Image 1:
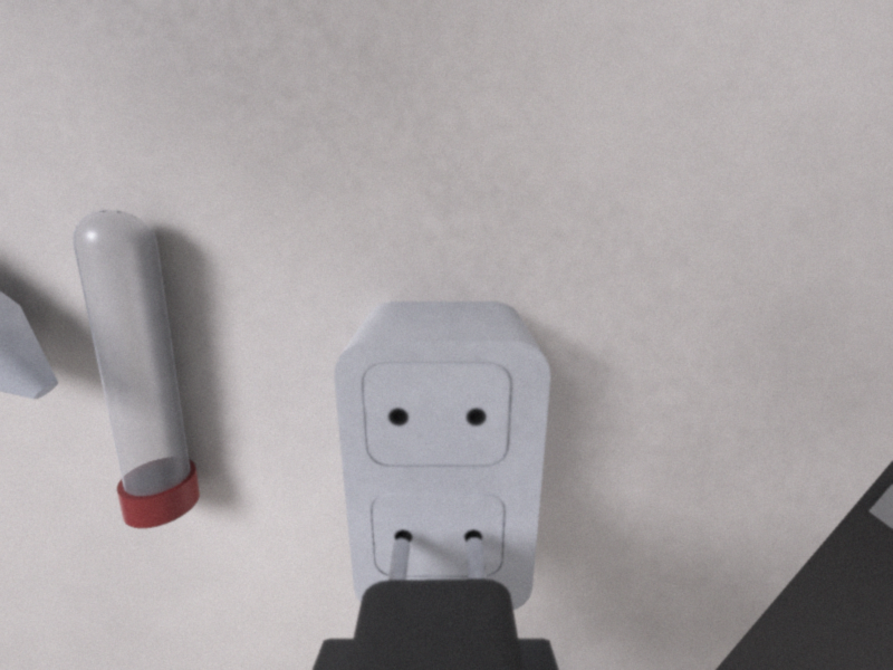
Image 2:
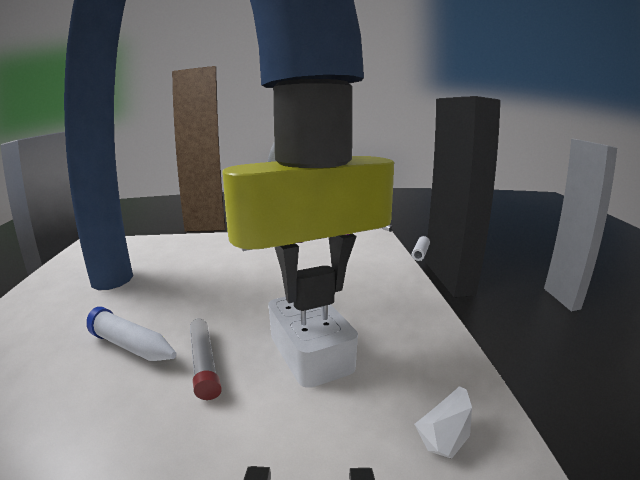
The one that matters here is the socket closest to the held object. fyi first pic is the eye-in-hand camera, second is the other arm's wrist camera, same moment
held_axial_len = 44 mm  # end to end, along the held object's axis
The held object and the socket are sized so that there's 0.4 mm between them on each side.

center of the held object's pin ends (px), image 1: (438, 543)
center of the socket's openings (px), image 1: (438, 536)
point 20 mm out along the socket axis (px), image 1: (436, 608)
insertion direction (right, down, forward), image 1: [0.00, -0.30, 0.95]
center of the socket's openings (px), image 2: (315, 326)
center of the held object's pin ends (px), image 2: (314, 321)
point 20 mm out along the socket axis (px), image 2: (315, 305)
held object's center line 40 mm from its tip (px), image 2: (313, 276)
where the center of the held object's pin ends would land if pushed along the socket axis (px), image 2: (314, 325)
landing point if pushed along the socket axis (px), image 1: (438, 531)

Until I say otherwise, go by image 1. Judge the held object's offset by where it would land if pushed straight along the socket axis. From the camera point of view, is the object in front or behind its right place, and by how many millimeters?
In front, 1.7 mm

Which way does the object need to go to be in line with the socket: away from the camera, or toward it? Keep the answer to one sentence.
It needs to go away from the camera.

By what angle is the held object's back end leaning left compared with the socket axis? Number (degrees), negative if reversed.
-1

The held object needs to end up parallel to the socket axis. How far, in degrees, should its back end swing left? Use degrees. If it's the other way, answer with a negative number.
1

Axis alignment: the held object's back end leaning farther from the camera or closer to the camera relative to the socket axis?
closer
